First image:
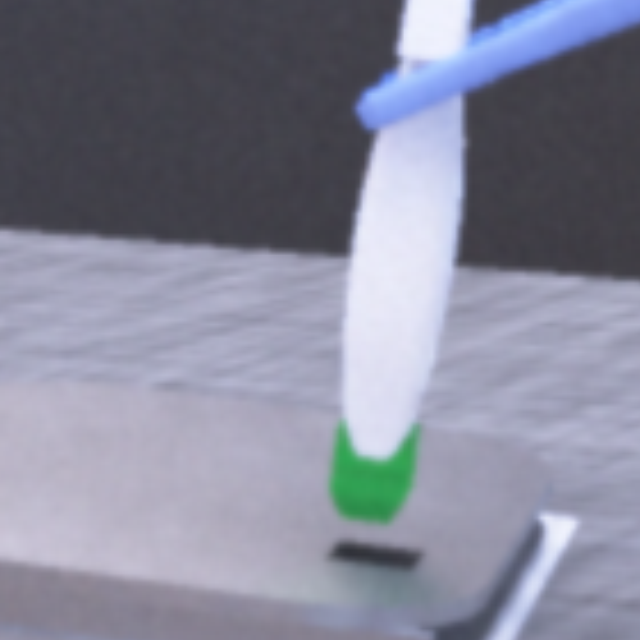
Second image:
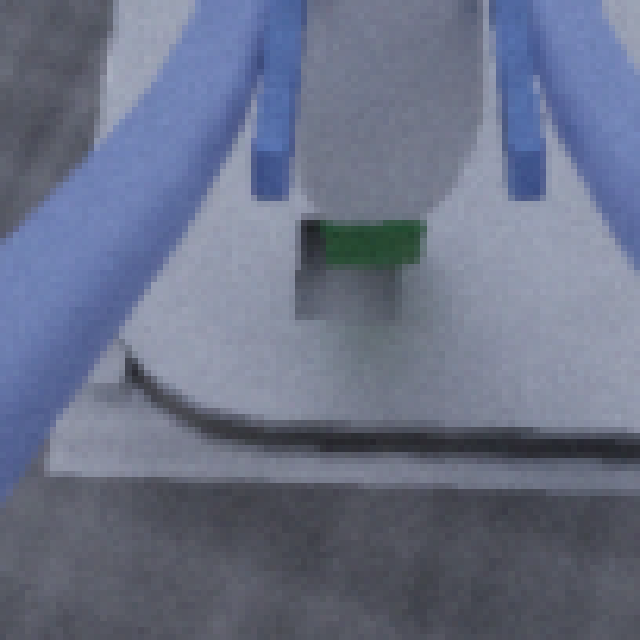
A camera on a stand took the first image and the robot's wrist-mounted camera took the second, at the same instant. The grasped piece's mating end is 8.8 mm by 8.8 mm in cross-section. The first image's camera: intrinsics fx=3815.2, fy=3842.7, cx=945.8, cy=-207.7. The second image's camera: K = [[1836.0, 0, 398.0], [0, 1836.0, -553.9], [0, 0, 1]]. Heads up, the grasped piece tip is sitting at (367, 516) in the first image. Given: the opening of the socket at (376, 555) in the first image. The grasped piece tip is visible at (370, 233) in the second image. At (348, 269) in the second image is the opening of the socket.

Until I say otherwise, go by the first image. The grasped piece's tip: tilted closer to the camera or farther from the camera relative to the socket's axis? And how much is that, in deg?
Closer, 1 deg
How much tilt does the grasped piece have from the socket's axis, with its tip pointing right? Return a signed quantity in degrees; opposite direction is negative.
0
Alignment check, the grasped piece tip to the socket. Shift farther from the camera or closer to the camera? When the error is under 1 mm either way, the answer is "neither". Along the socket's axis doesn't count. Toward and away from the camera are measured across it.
Closer
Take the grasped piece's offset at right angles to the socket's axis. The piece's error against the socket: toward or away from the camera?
Away
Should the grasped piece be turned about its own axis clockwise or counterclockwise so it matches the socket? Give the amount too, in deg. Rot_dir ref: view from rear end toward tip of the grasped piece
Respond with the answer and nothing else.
Clockwise, 4 deg
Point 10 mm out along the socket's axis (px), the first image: (387, 467)
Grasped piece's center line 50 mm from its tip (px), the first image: (429, 77)
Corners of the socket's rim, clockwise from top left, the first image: (340, 539), (425, 551), (412, 570), (325, 558)
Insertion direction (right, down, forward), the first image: [-0.14, 0.99, 0.02]
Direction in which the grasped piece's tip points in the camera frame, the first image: [-0.14, 0.99, -0.01]
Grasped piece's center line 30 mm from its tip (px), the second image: (383, 78)
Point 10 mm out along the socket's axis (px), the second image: (348, 222)
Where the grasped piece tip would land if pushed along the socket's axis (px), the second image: (369, 250)
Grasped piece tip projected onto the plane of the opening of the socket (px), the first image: (362, 549)
